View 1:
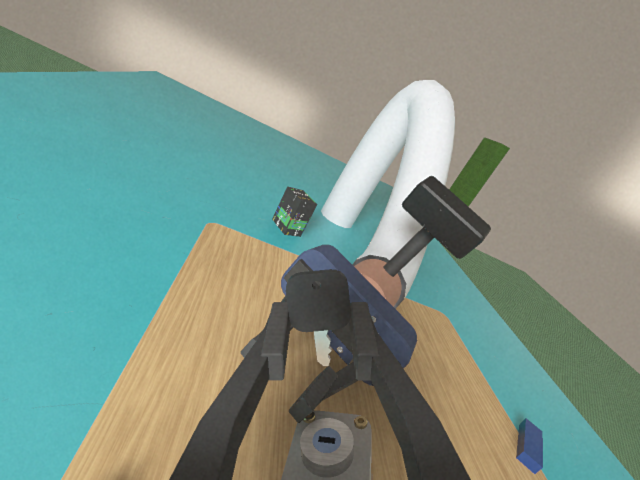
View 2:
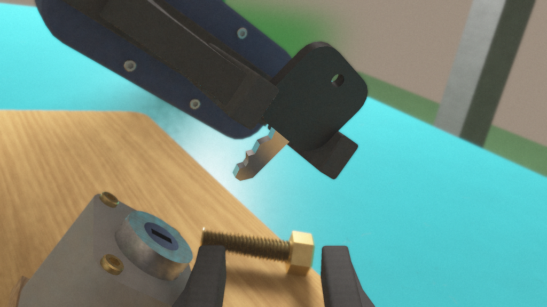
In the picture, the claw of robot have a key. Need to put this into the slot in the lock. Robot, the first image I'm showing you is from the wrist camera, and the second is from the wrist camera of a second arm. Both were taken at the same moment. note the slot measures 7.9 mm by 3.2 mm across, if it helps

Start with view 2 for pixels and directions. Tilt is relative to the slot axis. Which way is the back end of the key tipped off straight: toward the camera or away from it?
The back end is tipped toward the camera.
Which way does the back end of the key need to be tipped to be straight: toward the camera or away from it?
The back end needs to be tipped away from the camera.
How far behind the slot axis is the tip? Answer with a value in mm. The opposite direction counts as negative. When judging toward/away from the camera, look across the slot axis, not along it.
-10.8
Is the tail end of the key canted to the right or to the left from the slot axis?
Right
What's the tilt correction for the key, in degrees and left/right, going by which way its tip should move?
6° right
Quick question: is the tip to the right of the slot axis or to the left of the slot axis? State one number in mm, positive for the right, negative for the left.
+6.4
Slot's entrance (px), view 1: [326, 440]
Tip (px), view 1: [325, 364]
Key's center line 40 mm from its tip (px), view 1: [316, 284]
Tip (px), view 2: [236, 176]
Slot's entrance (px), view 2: [161, 236]
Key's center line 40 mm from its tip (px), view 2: [333, 79]
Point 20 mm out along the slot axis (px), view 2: [199, 189]
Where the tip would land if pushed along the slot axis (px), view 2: [169, 259]
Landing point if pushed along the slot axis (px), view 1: [328, 418]
